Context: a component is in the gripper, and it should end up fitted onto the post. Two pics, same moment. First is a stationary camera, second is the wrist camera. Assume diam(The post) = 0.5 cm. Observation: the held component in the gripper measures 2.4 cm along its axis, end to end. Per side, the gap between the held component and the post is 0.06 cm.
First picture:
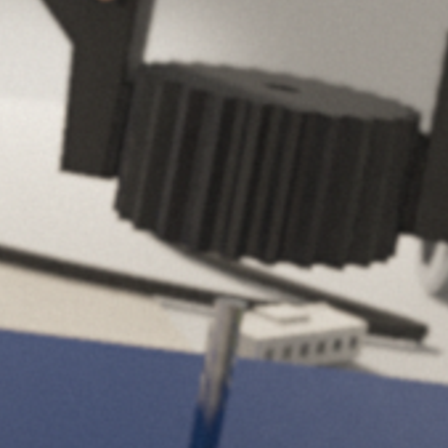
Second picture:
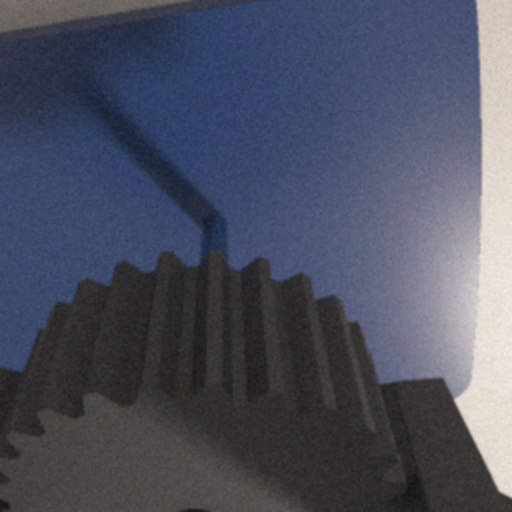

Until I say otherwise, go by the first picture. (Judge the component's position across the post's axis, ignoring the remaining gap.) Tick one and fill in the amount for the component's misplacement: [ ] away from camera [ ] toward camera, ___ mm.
Away from camera, 3 mm
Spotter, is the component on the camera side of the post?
No
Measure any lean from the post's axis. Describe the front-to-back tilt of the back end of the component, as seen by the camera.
Leaning toward the camera
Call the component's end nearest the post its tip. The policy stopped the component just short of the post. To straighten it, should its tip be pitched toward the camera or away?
Its tip should be pitched toward the camera.
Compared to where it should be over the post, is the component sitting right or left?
right
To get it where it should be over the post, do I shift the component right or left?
left
